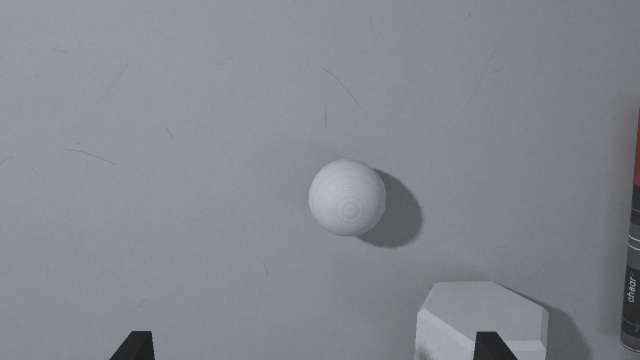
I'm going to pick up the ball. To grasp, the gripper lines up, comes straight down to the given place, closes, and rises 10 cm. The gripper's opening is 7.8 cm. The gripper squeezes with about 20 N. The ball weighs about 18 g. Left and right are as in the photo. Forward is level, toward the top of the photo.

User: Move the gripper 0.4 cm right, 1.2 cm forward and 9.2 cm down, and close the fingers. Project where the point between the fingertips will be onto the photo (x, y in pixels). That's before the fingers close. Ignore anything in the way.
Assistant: (323, 193)

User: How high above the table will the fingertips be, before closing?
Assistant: 3.7 cm

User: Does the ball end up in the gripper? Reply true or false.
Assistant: false

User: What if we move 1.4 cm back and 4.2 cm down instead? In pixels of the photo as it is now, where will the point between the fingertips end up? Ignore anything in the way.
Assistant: (315, 306)

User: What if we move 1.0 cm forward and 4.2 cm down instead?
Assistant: (315, 242)

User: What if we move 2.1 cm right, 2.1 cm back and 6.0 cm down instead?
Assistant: (368, 295)

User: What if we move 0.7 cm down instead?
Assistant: (314, 336)

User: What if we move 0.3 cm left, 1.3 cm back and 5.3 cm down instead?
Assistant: (308, 289)
